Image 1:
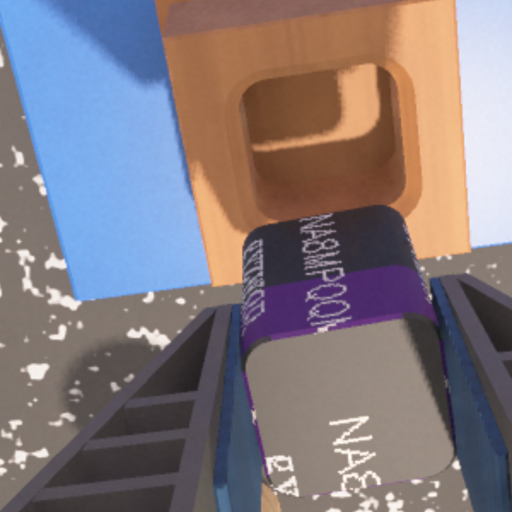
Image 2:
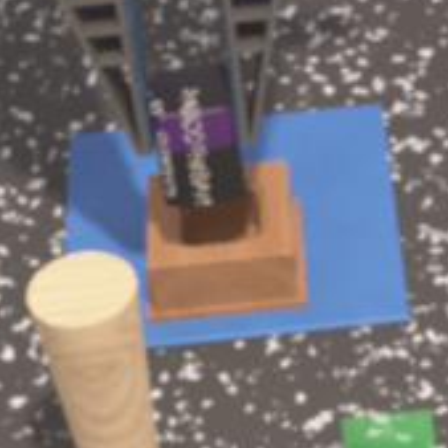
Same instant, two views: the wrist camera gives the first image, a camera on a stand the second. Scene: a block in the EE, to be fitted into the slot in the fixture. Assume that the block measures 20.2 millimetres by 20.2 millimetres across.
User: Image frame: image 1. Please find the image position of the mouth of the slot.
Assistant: [324, 151]
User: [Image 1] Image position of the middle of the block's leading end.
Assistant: [332, 286]
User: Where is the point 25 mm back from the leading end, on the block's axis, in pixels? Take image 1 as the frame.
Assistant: [349, 395]
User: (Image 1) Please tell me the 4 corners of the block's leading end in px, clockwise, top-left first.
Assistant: [241, 230], [399, 202], [419, 340], [270, 365]
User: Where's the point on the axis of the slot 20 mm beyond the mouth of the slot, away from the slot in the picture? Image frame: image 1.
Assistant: [335, 218]
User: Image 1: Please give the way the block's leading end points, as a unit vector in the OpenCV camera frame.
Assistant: [0.00, -0.45, 0.89]
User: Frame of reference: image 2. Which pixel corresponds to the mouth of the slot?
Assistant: [218, 211]
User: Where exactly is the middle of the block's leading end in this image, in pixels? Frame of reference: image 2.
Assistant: [204, 181]
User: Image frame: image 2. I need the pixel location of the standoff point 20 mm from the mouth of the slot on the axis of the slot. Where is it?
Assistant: [208, 152]
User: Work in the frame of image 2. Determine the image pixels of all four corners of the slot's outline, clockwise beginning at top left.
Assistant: [177, 189], [257, 181], [260, 234], [177, 243]
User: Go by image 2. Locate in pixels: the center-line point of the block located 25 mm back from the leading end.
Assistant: [192, 99]
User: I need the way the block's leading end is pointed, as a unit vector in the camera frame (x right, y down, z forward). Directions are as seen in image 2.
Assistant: [0.05, 0.77, 0.64]
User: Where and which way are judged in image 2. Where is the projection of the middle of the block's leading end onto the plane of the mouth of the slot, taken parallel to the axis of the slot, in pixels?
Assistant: [213, 237]
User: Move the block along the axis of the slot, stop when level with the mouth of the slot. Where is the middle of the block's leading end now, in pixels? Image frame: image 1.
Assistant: [323, 218]
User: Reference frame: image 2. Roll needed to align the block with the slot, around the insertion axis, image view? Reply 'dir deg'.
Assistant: cw 2
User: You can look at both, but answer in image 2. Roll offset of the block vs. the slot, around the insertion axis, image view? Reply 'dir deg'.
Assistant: ccw 2
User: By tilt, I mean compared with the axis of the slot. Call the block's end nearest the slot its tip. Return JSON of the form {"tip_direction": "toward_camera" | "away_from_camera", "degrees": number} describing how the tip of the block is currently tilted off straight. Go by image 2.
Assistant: {"tip_direction": "toward_camera", "degrees": 3}
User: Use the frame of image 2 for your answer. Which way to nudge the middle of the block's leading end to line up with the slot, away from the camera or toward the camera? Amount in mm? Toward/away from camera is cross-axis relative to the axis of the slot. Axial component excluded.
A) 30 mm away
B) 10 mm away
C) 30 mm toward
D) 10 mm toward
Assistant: B
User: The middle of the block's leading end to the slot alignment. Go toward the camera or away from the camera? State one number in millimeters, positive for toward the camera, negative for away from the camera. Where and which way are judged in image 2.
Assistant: -10
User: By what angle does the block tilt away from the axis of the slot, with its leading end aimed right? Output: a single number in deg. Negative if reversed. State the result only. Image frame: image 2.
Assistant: -1
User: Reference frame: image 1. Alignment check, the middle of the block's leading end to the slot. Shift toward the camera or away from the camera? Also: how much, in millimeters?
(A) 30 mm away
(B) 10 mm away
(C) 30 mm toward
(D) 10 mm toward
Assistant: D
